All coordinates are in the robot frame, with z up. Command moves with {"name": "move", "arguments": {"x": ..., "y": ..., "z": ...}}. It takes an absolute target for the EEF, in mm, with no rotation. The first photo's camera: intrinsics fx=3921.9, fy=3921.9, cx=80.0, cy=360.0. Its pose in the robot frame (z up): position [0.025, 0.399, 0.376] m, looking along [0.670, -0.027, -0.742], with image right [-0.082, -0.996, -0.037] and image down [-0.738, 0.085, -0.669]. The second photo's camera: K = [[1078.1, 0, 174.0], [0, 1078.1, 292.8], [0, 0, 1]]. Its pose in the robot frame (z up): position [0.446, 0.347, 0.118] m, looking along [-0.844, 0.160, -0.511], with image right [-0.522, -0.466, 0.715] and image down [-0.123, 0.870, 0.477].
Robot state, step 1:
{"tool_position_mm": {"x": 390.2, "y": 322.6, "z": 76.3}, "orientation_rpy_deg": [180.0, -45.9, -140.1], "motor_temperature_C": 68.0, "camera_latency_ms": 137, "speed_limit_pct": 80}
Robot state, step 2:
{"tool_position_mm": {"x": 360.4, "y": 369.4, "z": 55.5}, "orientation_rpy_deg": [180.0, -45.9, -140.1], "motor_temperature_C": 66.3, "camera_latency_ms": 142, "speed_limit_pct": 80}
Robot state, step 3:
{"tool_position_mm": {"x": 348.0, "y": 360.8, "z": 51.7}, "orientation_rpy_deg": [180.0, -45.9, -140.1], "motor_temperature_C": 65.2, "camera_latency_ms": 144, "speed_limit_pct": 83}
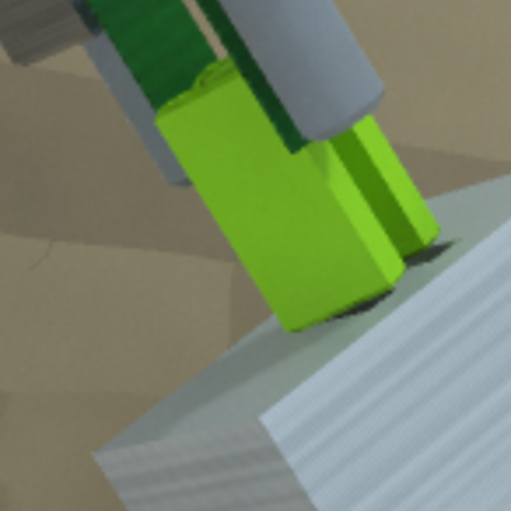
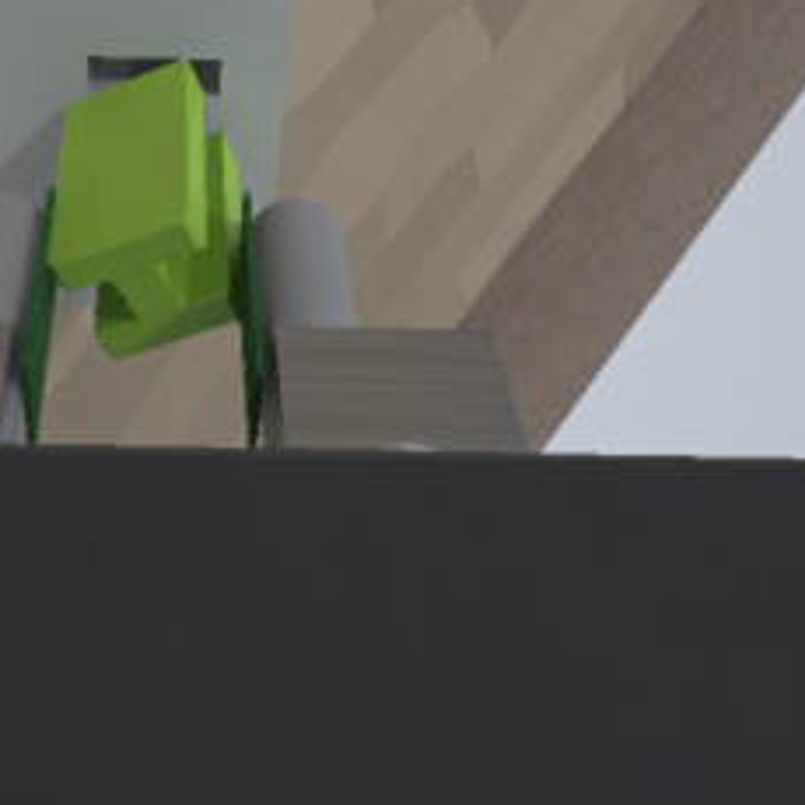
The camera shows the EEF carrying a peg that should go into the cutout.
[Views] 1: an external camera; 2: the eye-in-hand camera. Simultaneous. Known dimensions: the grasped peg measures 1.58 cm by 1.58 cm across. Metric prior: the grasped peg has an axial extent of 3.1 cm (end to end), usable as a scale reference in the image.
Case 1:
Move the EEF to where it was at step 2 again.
{"name": "move", "arguments": {"x": 360.4, "y": 369.4, "z": 55.5}}
